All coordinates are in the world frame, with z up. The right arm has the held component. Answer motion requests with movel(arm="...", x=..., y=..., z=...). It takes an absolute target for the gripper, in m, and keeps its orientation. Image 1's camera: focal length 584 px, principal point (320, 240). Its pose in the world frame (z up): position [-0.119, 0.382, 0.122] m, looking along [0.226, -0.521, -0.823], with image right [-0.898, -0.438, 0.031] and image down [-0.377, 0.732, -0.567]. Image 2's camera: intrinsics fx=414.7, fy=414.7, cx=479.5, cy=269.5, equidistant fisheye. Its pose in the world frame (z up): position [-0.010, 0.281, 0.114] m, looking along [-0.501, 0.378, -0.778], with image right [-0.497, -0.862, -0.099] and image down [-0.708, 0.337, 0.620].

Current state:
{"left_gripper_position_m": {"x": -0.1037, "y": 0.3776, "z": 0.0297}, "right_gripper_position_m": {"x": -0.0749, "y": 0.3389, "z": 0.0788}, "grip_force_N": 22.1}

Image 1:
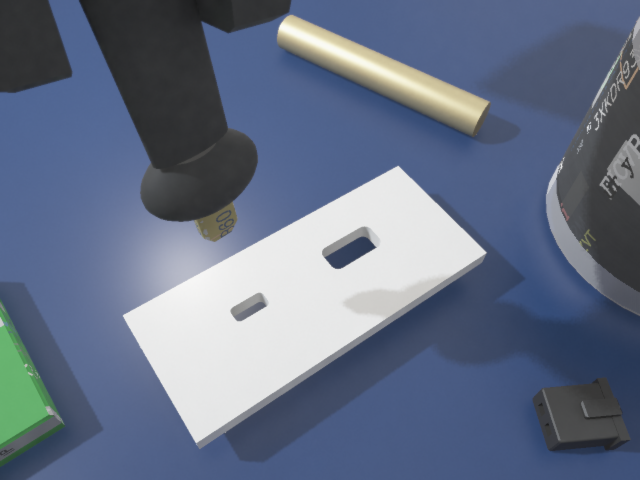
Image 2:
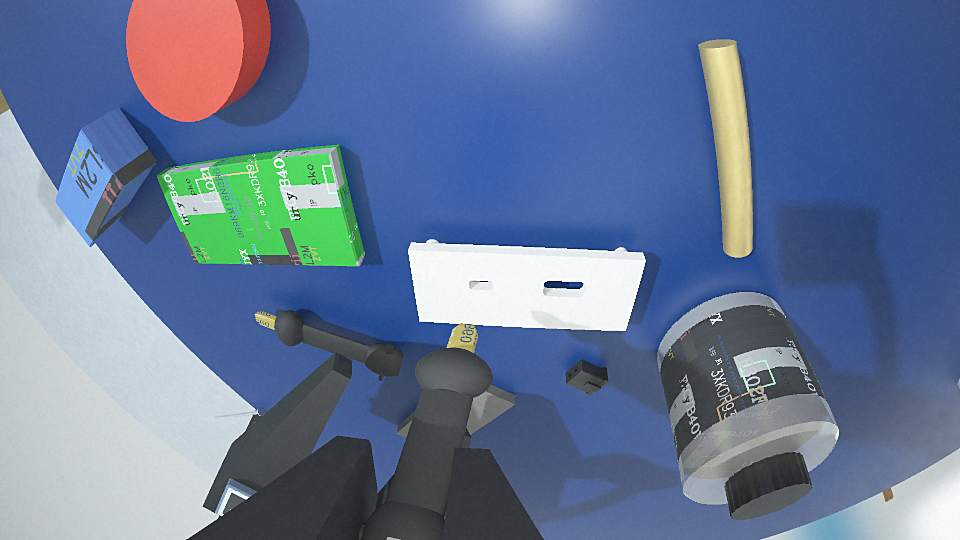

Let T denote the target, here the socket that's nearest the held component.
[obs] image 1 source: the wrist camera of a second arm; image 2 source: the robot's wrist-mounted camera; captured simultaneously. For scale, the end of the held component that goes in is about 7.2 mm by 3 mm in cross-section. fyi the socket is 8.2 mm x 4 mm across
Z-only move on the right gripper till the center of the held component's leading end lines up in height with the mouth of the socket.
movel(arm="right", x=-0.0749, y=0.3389, z=0.0559)
